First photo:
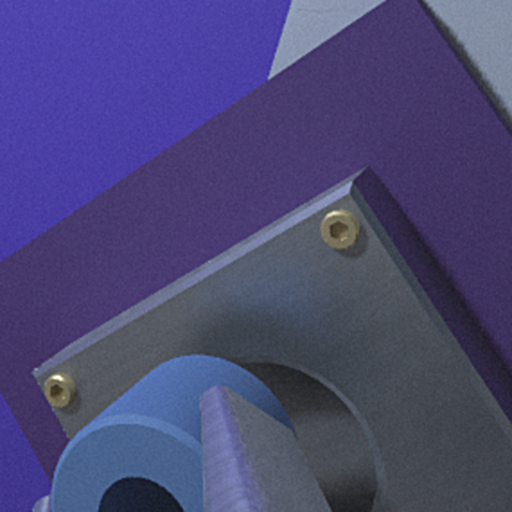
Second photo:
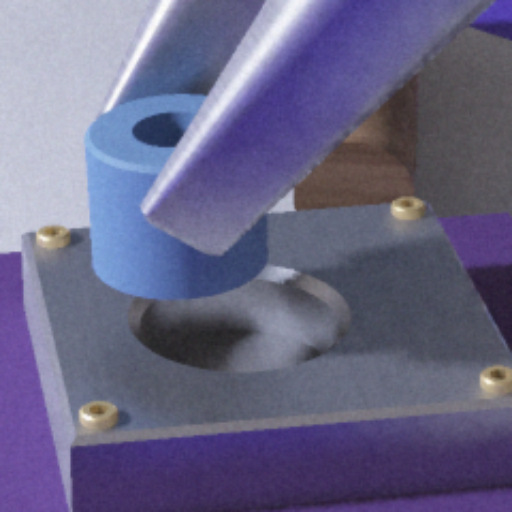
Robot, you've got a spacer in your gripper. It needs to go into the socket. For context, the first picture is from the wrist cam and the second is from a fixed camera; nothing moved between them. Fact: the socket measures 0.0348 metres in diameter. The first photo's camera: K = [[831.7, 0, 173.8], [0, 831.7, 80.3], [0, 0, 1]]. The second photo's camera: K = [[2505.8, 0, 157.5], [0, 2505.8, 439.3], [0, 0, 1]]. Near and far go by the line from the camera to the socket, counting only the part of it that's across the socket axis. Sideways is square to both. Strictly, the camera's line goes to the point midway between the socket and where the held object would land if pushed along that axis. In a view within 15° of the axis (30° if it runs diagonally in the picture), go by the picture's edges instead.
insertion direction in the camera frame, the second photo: [0.01, 0.85, 0.53]
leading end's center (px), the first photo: (209, 448)
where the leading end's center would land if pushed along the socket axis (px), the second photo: (180, 322)
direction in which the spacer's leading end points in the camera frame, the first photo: [0.41, -0.04, 0.91]
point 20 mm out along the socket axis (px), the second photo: (239, 212)
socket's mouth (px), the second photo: (239, 315)
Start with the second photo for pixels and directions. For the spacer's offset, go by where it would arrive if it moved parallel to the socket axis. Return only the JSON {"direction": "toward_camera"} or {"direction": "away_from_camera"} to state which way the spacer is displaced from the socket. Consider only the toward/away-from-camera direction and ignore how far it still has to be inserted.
{"direction": "toward_camera"}
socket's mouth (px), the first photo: (271, 466)
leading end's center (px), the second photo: (180, 257)
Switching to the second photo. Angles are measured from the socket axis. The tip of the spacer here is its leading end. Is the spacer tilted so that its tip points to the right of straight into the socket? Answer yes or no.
yes
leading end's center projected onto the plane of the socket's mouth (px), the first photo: (235, 413)
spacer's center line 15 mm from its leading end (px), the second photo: (176, 178)
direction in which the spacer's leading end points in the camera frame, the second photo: [0.05, 0.85, 0.53]
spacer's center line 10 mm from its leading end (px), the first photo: (185, 478)
